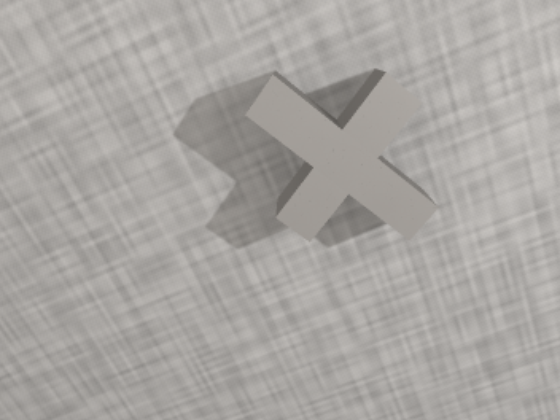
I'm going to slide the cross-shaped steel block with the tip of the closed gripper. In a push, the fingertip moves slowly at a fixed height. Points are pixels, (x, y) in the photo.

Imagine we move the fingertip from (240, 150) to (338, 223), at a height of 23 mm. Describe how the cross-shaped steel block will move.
It slides, and turns counterclockwise by about 45° (seen from above).
